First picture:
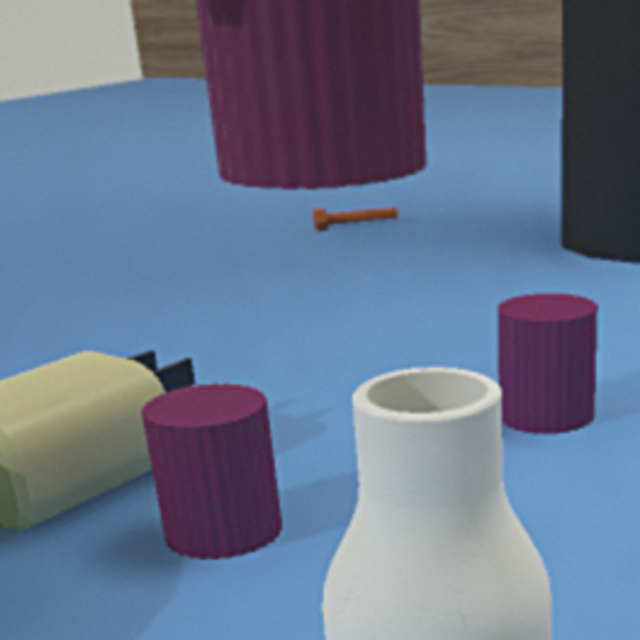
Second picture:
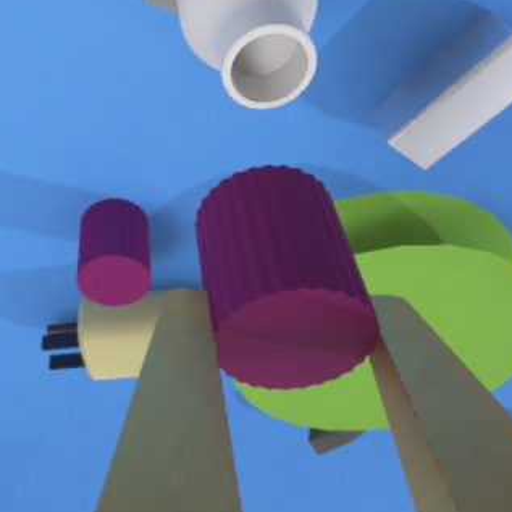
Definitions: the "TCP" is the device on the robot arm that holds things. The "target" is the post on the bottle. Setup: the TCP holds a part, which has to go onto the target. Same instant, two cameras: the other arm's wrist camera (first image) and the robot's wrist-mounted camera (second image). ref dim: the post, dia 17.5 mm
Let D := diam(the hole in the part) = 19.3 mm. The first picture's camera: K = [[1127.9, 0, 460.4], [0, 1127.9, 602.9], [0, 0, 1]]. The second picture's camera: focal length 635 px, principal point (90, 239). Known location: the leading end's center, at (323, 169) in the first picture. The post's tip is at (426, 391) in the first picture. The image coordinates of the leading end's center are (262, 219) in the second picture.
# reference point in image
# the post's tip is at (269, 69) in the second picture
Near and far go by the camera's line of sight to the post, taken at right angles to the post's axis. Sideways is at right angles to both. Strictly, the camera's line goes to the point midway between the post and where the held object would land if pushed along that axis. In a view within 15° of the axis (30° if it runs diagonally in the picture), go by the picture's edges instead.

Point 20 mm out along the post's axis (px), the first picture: (417, 214)
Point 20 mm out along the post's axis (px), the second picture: (289, 128)
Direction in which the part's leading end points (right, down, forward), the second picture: [0.03, -0.68, 0.73]
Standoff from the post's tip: 2.27 cm
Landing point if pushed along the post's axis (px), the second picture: (244, 146)
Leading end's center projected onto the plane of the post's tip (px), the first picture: (340, 357)
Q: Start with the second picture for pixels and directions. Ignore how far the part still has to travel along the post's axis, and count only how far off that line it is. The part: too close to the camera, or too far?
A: Too far
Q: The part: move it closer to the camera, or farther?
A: Closer
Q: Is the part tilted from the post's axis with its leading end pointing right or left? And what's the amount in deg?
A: 0 deg
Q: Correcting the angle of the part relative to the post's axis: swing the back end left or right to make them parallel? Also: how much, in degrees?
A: 0 deg
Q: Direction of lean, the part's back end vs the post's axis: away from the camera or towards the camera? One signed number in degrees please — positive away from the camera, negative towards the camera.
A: 0
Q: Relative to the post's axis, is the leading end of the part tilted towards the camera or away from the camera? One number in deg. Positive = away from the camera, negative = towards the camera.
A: 0
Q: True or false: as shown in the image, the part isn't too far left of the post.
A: False
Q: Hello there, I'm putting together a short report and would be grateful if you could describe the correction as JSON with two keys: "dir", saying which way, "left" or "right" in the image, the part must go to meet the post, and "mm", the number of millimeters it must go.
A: {"dir": "right", "mm": 8.6}
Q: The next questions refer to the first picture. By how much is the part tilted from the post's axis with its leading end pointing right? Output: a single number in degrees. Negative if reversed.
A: 0
